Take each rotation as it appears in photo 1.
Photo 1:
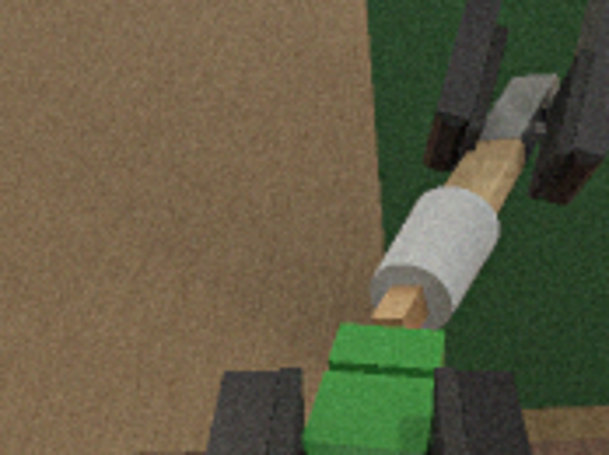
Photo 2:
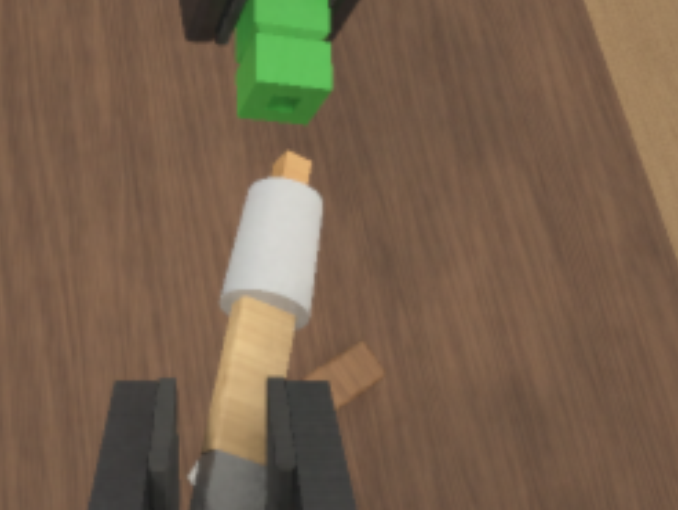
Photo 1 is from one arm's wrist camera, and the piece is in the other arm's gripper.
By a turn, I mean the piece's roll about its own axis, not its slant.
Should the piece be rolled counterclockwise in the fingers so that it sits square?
no

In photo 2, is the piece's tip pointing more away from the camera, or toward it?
away

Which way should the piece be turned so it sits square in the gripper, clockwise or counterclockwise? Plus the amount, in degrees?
26° clockwise

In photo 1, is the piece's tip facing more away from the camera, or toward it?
toward
